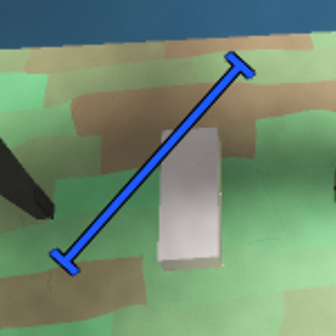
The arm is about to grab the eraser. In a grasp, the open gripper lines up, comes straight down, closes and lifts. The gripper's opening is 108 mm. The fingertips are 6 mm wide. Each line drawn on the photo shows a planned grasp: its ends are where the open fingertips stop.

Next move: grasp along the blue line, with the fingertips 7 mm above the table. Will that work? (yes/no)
no
